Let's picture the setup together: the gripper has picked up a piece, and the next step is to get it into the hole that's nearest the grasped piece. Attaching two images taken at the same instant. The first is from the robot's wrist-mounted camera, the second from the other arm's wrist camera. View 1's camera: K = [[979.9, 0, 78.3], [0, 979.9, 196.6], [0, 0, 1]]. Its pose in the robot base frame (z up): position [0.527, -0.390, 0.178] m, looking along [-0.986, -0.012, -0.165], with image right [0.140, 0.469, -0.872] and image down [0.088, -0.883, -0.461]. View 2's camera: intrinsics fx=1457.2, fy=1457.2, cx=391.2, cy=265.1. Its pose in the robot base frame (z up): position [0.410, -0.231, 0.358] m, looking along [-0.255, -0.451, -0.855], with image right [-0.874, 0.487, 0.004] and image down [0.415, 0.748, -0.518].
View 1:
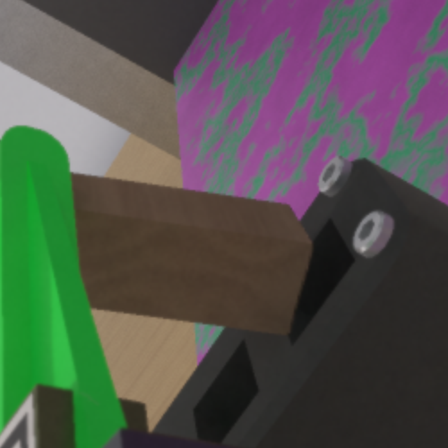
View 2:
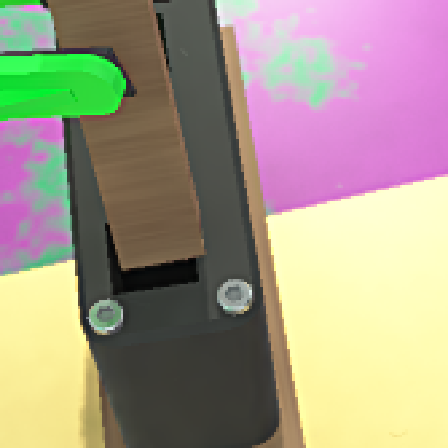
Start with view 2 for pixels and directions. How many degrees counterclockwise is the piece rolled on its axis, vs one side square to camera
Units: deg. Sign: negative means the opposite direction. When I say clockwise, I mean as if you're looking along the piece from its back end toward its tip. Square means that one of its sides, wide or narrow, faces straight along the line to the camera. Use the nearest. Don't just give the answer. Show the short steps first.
Across its tip, its midline runs from [123, 246] to [199, 232]
Square to the camera, that would run from [124, 248] to [199, 230]
So it's rolled about 5° clockwise
Final answer: -5
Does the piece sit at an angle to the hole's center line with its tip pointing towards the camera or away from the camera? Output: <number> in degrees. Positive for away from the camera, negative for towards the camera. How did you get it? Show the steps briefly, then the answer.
Tip at [161, 239]
50 mm back along its center line: [105, 16]
If it were straight, that would be at [122, 80]
The difference has a component of 77.4 px away from the camera
At about 4.5 px/mm, that's 77.4 / 4.5 = 17.2 mm
Its back end leans asin(17.2 / 50) = 20° that way, so its tip points towards the camera
Final answer: -20
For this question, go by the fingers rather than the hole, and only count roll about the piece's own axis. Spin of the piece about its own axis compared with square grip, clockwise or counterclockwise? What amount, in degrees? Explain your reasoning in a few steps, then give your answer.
Across its tip, its midline runs from [123, 246] to [199, 232]
Square in the fingers, that would run from [126, 236] to [197, 242]
So it's rolled about 24° counterclockwise
Final answer: Counterclockwise, 24°
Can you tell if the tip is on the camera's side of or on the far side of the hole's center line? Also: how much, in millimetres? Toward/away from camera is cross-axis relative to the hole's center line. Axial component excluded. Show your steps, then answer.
View 2: tip at [161, 239], hole at [151, 252]
View 1: tip at [291, 268], hole at [311, 279]
Let g be the gap along the axis, d the offset away from view 2's camera, and s the offset to the right in view 2
s ≈ 2.6 mm
In view 2 it looks 1.9 mm out along the axis: 0.54 g + 0.84 d - 0.01 s = 1.9
In view 1 it looks 3.7 mm out along the axis: 0.92 g + 0.08 d + 0.39 s = 3.7
Solving: g = 2.9 mm, d = 0.4 mm
Final answer: Far side, 0.4 mm
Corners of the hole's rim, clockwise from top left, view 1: [330, 217], [355, 260], [292, 346], [273, 296]
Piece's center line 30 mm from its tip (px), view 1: [110, 242]
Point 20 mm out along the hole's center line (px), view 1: [206, 223]
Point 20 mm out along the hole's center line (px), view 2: [136, 195]
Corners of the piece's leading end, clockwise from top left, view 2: [122, 223], [196, 210], [202, 255], [125, 269]
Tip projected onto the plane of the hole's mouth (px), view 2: [163, 247]
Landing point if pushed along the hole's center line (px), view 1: [306, 276]
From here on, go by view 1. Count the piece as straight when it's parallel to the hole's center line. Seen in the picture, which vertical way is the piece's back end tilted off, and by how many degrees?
Down, 20°
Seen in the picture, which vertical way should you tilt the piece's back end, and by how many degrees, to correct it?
Up, 20°
